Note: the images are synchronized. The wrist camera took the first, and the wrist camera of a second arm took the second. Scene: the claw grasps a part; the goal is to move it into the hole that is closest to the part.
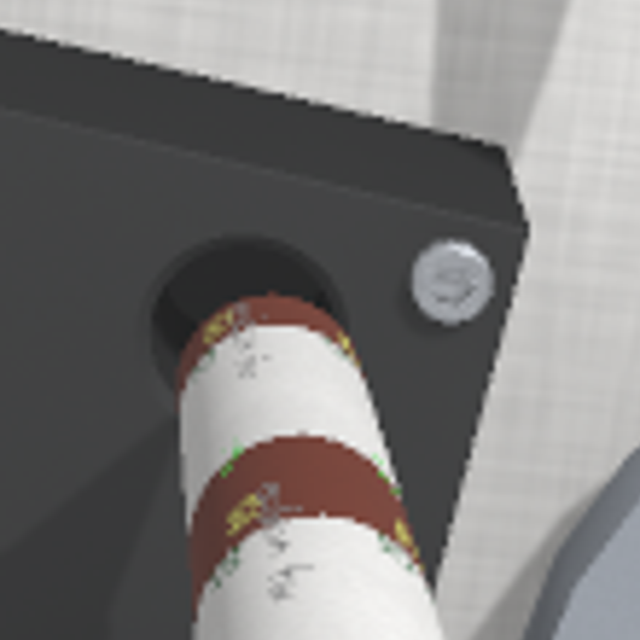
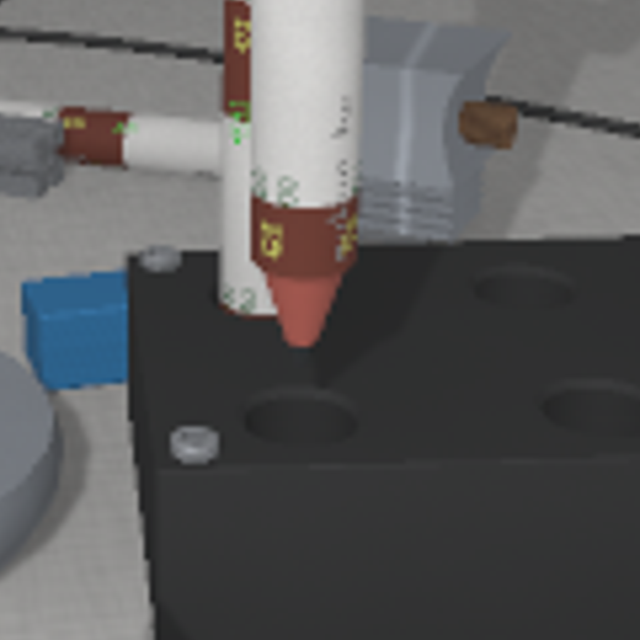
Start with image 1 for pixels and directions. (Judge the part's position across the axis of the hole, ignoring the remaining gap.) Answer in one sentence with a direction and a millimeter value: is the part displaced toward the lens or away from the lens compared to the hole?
It is displaced 3.0 mm toward the lens.
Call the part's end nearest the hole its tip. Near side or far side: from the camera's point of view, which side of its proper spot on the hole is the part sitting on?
Near side
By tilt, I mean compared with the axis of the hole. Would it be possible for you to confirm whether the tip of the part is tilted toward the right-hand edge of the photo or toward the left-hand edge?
It is tilted toward the left-hand edge.
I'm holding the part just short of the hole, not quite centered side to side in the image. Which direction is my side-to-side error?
Rightward.
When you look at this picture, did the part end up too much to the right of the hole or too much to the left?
right
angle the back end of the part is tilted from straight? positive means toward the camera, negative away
+3°
